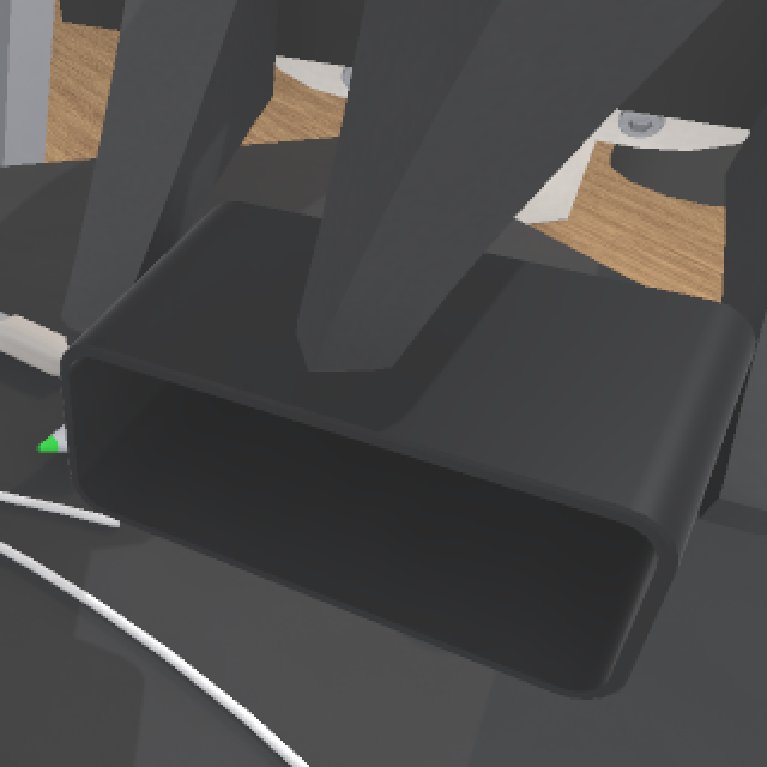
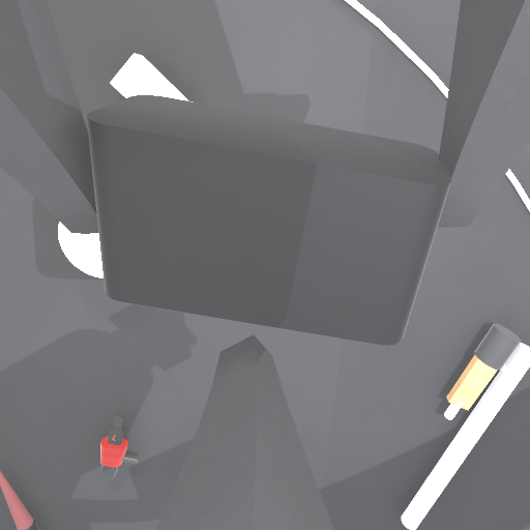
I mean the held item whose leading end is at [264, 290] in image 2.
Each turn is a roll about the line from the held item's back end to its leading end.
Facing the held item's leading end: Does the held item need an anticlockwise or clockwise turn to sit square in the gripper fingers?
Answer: clockwise

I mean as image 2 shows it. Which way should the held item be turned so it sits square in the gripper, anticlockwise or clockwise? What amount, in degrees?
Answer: 5.6 degrees anticlockwise

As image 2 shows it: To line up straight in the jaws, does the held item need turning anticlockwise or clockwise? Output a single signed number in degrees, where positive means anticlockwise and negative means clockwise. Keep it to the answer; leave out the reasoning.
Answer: 5.6

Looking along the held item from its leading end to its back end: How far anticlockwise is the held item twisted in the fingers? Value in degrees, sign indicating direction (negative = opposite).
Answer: 5.6
